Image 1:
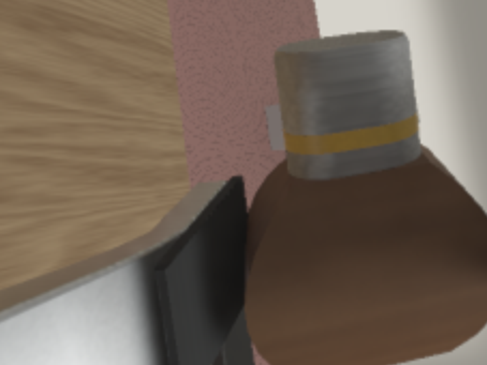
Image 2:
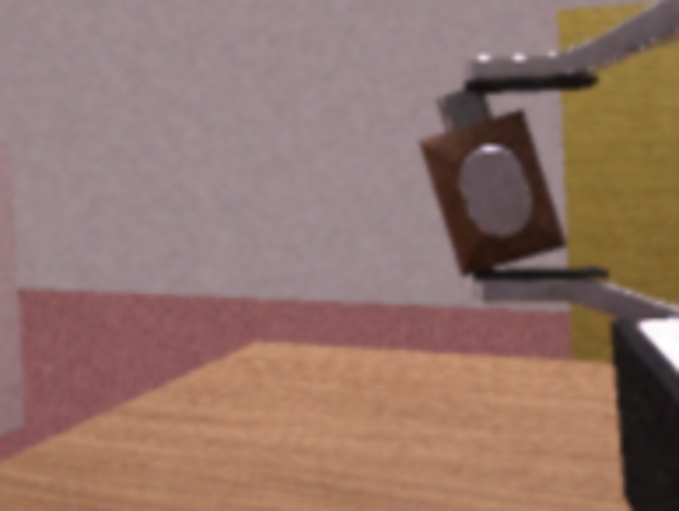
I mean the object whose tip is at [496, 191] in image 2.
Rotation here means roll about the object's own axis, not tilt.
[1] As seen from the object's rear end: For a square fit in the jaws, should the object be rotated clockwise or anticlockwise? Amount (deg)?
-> Anticlockwise, 15.1 degrees
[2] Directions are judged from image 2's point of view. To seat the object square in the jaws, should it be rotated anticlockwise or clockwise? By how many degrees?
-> Clockwise, 15.1 degrees
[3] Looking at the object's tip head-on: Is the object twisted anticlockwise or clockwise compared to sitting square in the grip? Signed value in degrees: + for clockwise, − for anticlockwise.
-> -15.1
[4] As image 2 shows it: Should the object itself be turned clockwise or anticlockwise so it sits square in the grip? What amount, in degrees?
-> Clockwise, 15.1 degrees
